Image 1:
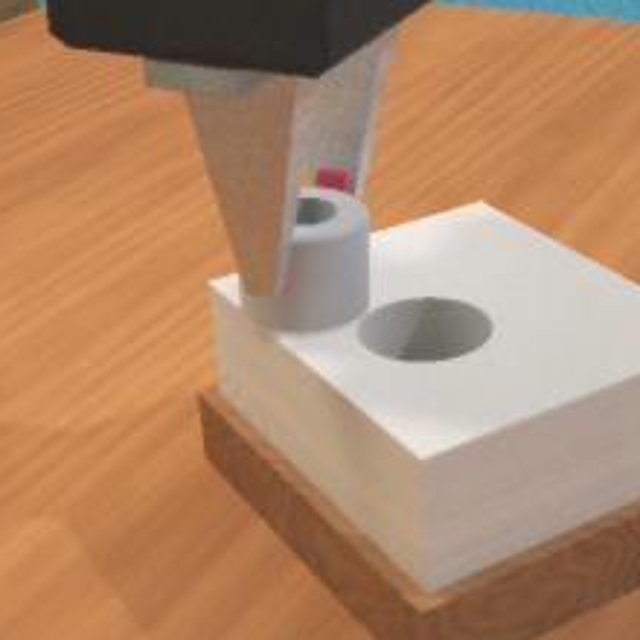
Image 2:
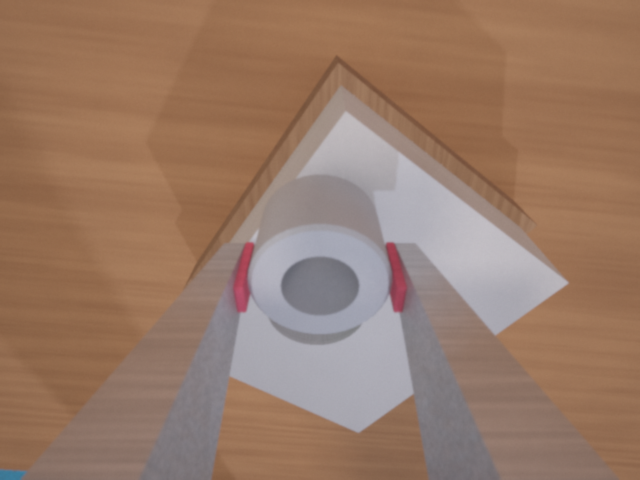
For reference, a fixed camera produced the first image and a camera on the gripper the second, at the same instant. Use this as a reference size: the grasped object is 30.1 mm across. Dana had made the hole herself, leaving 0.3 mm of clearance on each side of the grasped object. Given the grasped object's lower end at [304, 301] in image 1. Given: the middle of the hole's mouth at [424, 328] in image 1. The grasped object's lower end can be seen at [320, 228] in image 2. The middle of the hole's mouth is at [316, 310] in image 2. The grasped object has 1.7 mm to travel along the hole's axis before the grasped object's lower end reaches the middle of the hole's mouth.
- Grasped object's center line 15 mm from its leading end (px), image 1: [303, 242]
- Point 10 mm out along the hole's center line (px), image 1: [423, 288]
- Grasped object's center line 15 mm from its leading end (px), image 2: [320, 264]
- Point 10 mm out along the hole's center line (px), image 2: [315, 335]
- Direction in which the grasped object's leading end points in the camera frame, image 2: [0.00, -0.57, 0.82]
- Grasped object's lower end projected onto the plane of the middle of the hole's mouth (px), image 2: [320, 224]
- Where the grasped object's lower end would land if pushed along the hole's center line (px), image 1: [305, 307]
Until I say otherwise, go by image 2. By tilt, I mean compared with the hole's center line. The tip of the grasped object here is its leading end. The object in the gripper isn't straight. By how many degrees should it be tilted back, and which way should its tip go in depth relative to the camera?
2°, tip away from the camera
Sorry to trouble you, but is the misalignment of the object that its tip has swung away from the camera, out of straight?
No
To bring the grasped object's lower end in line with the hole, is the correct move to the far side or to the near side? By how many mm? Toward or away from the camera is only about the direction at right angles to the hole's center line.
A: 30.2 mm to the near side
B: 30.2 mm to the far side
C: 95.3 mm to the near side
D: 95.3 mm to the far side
B
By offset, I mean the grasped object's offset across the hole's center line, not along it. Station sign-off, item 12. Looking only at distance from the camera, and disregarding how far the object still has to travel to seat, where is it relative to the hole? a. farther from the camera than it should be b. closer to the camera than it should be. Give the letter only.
b
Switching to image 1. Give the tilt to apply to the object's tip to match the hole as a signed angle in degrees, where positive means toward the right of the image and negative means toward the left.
+2°
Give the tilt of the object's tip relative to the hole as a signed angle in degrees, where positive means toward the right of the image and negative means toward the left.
-2°
